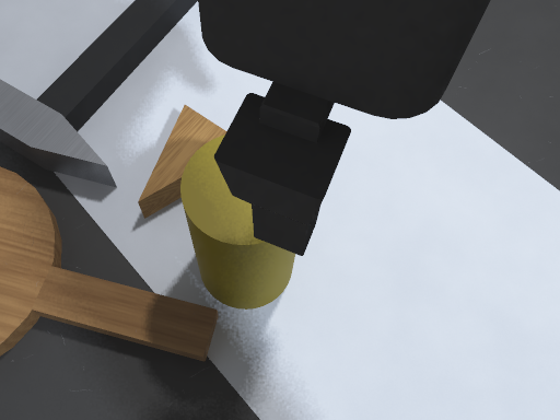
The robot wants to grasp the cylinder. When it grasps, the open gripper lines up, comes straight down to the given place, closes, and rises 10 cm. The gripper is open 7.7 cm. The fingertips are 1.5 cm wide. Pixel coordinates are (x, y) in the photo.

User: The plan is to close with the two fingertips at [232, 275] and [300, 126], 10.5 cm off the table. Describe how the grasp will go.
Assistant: The fingers miss it, and close on air.
